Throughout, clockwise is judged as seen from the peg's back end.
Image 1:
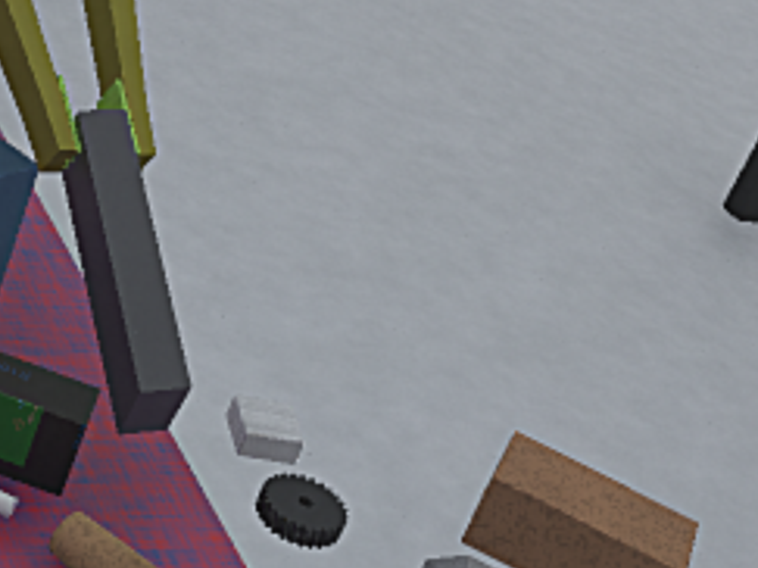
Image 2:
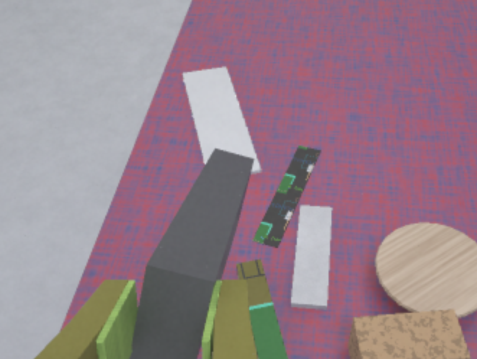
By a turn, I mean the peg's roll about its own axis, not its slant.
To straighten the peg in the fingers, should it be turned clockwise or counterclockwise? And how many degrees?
15 deg counterclockwise
